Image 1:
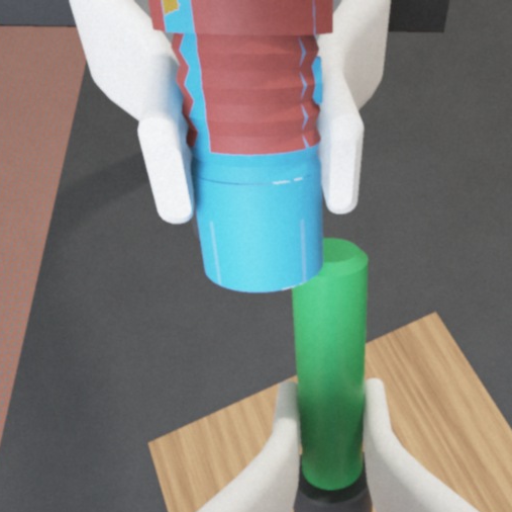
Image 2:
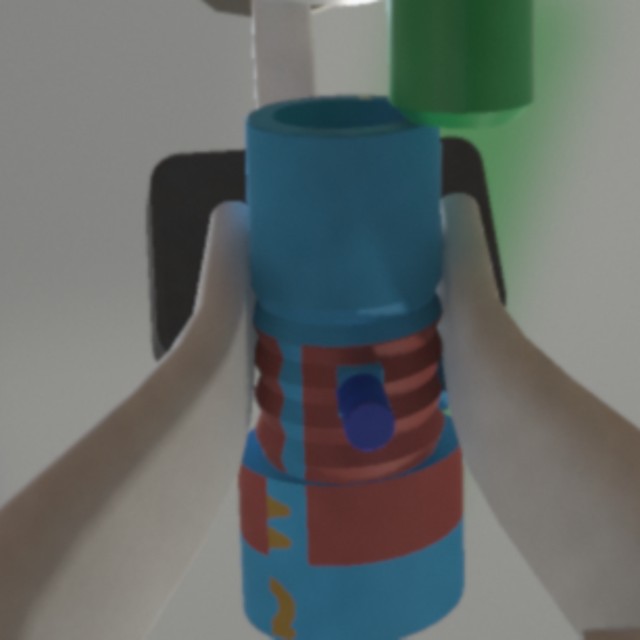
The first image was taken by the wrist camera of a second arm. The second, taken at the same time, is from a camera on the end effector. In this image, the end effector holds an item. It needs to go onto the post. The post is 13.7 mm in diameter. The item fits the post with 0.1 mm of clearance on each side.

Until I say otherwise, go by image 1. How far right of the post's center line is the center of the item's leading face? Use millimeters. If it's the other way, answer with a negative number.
-11

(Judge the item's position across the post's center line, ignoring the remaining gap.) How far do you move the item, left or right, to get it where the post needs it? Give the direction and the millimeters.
11 mm right

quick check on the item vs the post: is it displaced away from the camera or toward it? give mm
toward the camera, 5 mm

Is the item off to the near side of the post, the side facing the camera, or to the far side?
near
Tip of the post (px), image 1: [329, 249]
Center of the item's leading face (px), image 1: [265, 264]
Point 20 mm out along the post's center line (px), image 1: [327, 132]
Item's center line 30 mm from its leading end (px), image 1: [248, 63]
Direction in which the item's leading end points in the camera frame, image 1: [-0.03, 0.86, 0.51]
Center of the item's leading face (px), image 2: [342, 112]
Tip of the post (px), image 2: [461, 116]
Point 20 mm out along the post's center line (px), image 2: [464, 319]
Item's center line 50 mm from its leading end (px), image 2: [354, 586]
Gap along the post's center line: 0 mm
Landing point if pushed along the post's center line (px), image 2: [342, 111]
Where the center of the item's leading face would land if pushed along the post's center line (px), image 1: [265, 265]
